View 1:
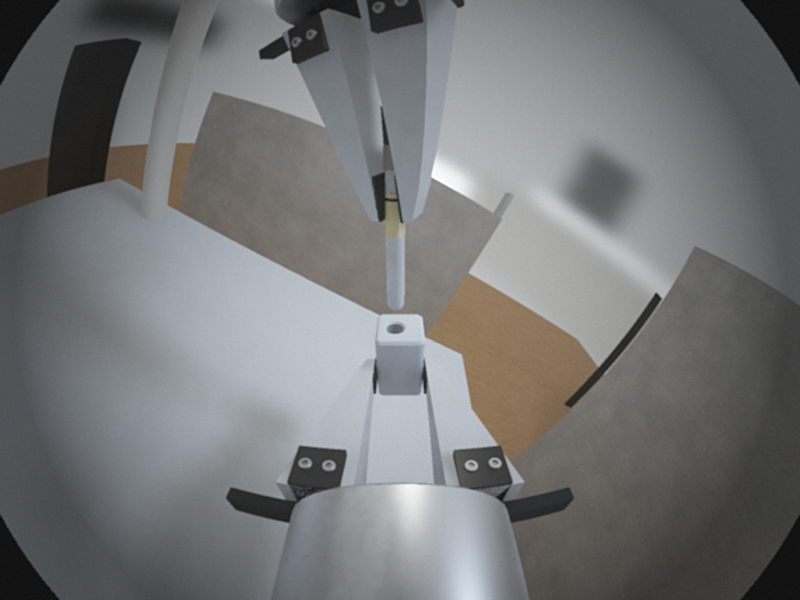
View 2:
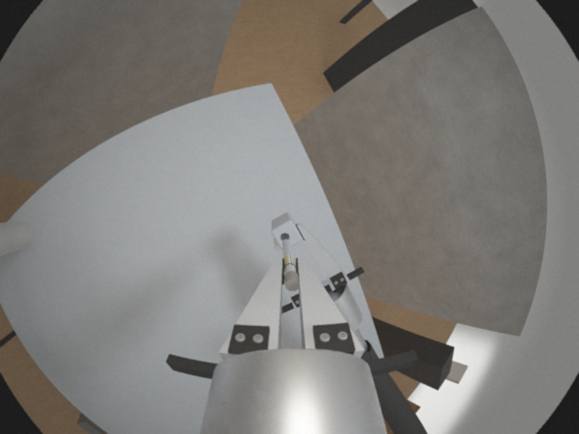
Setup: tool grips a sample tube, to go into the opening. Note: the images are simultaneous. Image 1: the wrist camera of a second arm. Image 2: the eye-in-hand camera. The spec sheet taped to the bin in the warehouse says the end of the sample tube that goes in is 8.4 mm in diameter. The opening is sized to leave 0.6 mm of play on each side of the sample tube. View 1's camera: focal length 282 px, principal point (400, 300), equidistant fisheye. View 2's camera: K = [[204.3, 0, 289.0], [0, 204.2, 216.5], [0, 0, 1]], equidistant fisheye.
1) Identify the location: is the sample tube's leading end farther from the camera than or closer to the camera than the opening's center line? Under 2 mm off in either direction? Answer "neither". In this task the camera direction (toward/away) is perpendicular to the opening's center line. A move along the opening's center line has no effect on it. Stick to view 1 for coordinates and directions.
neither
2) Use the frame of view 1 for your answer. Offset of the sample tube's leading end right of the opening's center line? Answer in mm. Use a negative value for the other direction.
0.5
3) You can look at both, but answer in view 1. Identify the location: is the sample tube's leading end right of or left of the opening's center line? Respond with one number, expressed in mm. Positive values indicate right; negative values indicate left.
0.5
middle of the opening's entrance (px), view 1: (395, 327)
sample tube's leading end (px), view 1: (395, 308)
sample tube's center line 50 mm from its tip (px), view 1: (395, 210)
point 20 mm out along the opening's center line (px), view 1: (394, 294)
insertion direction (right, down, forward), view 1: [0.00, 0.87, 0.50]
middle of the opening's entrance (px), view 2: (284, 237)
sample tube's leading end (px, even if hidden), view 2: (285, 241)
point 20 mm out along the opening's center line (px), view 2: (285, 244)
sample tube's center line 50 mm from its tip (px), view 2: (289, 265)
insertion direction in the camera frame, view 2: [-0.07, -0.25, 0.96]
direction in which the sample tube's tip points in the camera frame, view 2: [-0.07, -0.25, 0.96]
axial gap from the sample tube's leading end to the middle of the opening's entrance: 11.8 mm
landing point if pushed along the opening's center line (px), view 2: (285, 237)
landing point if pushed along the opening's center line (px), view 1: (396, 327)
